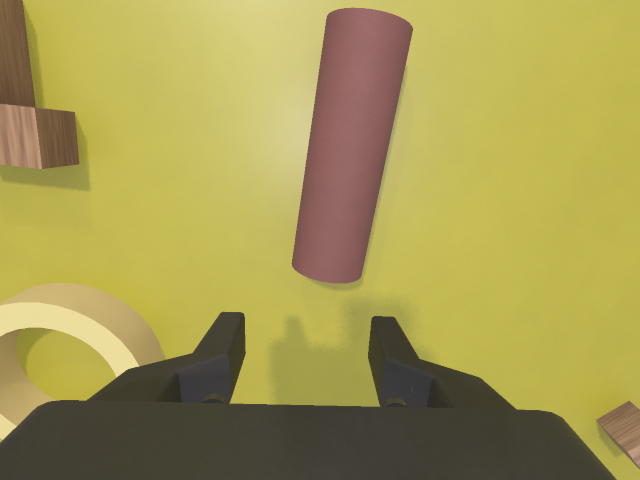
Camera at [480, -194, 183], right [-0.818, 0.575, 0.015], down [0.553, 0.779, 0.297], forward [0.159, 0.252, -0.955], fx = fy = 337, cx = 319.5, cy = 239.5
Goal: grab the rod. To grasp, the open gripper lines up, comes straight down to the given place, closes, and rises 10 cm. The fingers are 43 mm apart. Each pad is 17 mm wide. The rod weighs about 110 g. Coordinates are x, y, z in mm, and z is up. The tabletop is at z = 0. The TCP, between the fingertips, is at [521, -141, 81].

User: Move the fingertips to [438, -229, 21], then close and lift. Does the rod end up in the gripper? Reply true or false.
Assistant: false

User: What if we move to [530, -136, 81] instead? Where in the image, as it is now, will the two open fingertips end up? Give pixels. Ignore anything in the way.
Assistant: [233, 358] and [355, 361]

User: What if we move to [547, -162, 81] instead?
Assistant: [146, 331] and [272, 334]
